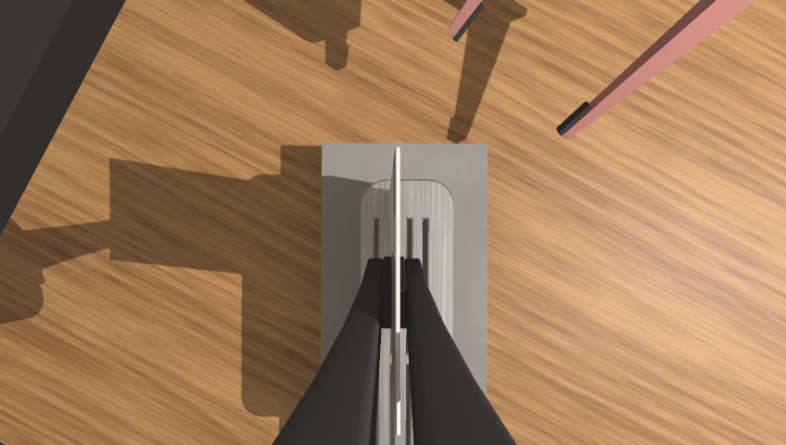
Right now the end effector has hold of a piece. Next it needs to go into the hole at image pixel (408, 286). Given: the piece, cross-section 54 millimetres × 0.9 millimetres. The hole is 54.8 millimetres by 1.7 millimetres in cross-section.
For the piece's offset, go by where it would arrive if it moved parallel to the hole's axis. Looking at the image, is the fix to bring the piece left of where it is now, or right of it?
The fix is to bring it right.

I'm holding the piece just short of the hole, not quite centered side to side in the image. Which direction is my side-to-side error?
Leftward.

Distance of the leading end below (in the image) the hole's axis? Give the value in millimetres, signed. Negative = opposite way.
-12

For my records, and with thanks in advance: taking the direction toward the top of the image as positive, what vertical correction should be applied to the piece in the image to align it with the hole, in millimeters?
-12 mm

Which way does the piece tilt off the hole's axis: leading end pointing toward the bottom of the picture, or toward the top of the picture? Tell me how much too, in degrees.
0°

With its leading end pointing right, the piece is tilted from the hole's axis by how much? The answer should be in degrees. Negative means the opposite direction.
-1
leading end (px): (390, 256)
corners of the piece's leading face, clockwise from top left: (389, 193), (391, 193), (392, 319), (389, 319)
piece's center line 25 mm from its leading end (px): (391, 262)
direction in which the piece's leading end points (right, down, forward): [-0.03, 0.00, 1.00]
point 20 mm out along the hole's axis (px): (410, 294)

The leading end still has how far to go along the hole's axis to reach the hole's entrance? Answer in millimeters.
Unclear when looking along the axis: about 0 to 10 mm. A look from the side would help.
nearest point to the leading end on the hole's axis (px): (408, 286)
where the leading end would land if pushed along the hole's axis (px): (390, 256)
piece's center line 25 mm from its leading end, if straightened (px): (390, 262)
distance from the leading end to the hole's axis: 14 mm
